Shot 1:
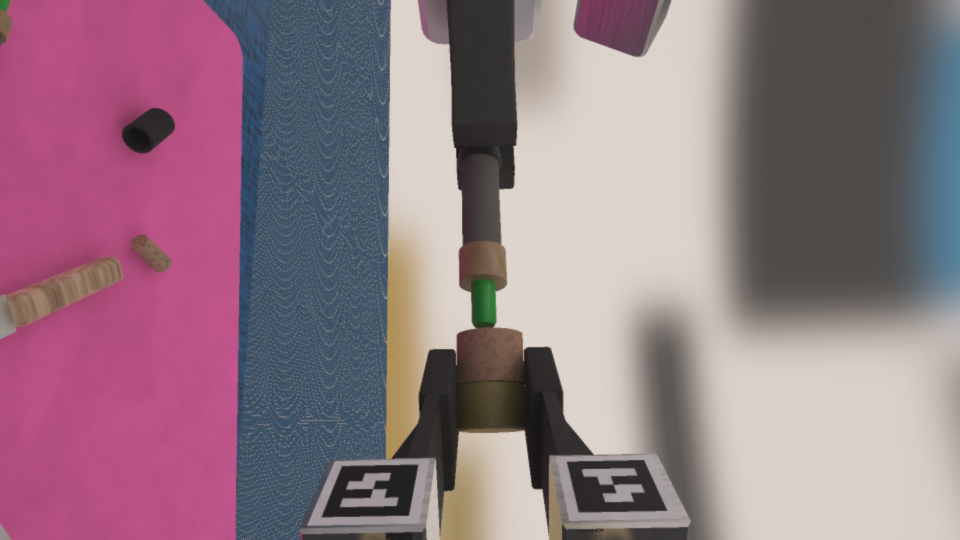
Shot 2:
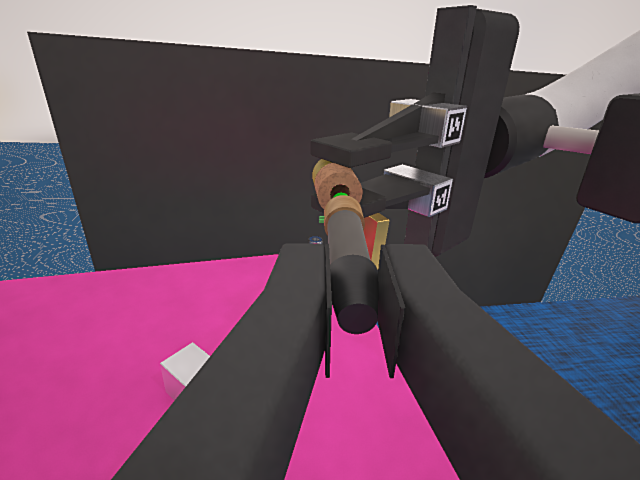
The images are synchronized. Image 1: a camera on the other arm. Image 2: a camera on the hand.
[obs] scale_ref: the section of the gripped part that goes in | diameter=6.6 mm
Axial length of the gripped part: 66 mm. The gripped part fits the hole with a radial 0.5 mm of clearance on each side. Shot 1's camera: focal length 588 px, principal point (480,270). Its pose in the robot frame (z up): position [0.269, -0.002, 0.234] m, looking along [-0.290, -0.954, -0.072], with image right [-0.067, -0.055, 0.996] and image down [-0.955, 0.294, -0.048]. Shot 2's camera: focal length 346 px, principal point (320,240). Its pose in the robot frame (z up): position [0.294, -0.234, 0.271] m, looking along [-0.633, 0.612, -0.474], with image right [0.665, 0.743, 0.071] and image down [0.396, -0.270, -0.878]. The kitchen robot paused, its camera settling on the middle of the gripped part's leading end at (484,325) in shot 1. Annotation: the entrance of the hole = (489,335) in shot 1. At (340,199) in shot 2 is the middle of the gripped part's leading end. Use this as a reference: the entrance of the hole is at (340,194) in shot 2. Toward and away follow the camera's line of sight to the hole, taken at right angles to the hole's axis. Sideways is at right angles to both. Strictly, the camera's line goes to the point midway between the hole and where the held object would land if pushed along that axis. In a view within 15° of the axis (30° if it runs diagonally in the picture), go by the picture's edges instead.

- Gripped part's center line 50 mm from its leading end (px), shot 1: (479,166)
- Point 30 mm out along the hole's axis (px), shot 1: (486,228)
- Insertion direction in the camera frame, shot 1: [0.02, 0.95, -0.33]
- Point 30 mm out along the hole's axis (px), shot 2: (355,229)
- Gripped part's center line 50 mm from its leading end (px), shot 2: (351,276)
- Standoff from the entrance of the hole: 2.6 mm
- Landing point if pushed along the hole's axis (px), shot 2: (339,197)
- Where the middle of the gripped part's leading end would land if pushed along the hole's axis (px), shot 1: (484,335)
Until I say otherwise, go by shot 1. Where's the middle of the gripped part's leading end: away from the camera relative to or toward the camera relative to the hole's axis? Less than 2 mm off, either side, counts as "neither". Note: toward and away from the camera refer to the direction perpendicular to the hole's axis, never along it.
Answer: neither
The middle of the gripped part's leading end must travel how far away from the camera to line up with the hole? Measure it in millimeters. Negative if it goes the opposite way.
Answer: 0.0
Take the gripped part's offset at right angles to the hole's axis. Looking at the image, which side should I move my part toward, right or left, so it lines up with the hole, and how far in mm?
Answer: Right, 1.3 mm
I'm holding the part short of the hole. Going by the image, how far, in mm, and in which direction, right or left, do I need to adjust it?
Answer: 1.3 mm, right
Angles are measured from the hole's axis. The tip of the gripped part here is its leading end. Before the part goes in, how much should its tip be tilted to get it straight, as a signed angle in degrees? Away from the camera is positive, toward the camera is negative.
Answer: +6°
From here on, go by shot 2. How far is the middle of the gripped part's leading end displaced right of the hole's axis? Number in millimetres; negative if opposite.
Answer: -0.5
